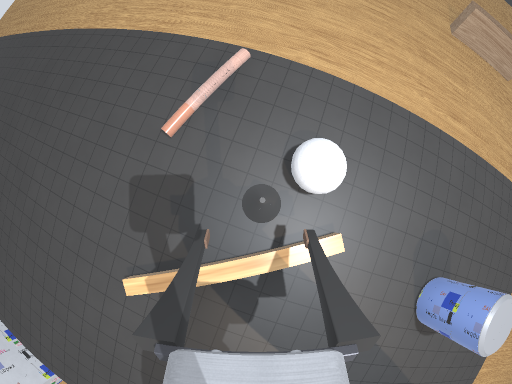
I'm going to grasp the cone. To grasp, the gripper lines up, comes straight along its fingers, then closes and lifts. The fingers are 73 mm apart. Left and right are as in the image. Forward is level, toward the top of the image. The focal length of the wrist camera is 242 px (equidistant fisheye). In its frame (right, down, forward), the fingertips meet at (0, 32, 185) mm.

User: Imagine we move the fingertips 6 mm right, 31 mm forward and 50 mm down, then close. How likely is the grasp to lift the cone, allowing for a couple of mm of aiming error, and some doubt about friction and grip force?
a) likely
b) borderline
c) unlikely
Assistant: a

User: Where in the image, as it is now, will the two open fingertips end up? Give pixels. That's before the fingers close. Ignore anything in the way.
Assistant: (225, 199) and (299, 199)

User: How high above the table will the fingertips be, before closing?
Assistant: 17 mm

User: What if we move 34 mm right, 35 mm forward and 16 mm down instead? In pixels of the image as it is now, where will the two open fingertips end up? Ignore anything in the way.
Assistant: (253, 191) and (336, 191)

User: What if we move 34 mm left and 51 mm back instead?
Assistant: (170, 292) and (259, 296)

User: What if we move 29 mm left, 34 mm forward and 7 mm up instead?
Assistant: (172, 188) and (266, 188)
